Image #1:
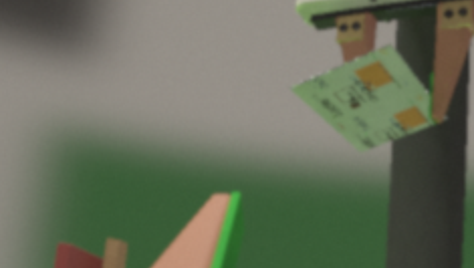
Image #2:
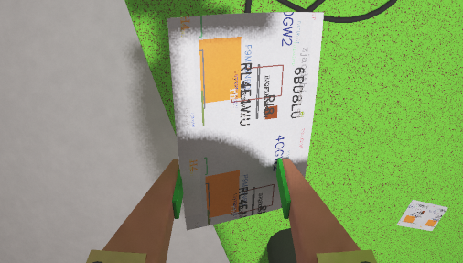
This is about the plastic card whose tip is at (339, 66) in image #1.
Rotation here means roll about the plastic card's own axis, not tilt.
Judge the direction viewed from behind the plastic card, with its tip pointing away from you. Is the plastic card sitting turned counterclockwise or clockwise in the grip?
Clockwise

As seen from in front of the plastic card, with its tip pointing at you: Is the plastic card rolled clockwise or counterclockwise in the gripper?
Counterclockwise

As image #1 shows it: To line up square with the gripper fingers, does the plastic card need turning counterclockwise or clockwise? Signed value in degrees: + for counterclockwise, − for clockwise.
-19
